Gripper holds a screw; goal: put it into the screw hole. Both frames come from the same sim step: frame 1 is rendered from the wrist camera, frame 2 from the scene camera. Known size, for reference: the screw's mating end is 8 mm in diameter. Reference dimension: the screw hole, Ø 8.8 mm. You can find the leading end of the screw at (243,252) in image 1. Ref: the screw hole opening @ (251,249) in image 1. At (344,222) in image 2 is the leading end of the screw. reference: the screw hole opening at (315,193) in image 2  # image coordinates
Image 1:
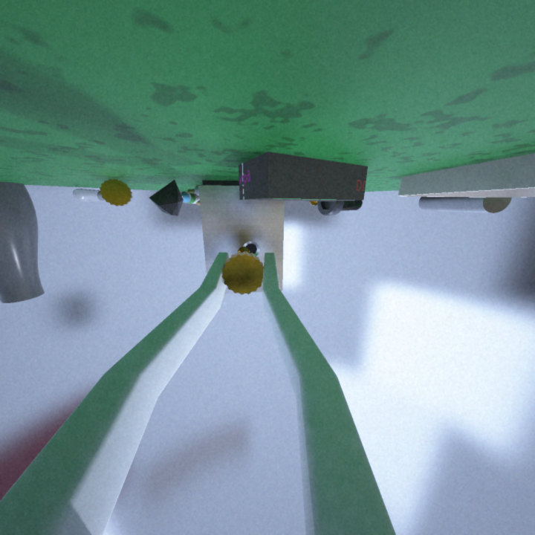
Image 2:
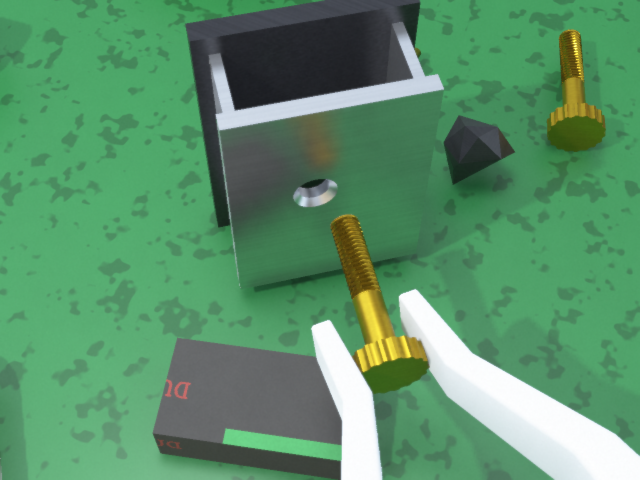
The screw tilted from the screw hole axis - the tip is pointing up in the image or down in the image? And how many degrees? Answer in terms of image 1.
0°

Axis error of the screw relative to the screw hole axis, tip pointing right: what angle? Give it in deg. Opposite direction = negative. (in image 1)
0

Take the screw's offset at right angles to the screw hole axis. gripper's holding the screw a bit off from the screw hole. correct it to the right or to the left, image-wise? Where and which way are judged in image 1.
to the right
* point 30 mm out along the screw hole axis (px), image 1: (252,260)
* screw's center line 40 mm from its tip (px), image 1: (243,271)
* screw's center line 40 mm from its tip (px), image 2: (384,355)
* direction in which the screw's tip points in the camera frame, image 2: [-0.23, -0.82, 0.53]
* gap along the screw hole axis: 10.5 mm
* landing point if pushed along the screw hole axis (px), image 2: (334,191)
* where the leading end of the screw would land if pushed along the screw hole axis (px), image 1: (243,248)
